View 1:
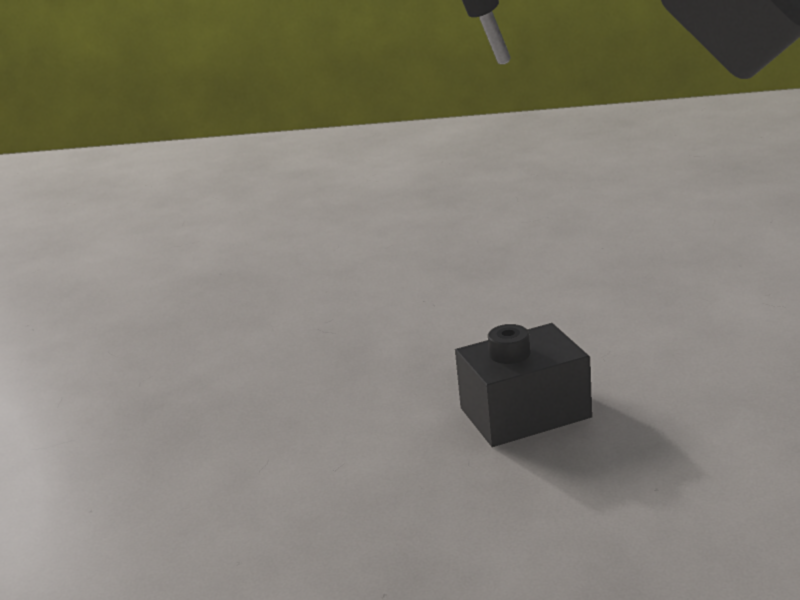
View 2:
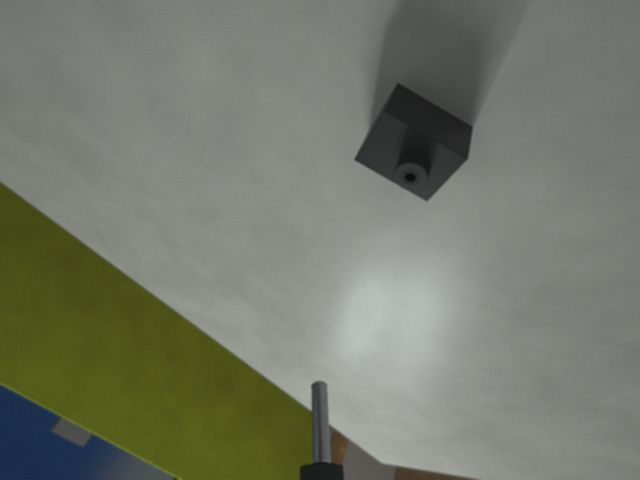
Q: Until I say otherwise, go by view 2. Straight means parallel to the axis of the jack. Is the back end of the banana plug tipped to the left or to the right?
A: right
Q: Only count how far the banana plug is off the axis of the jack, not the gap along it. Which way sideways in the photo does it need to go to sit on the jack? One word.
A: right
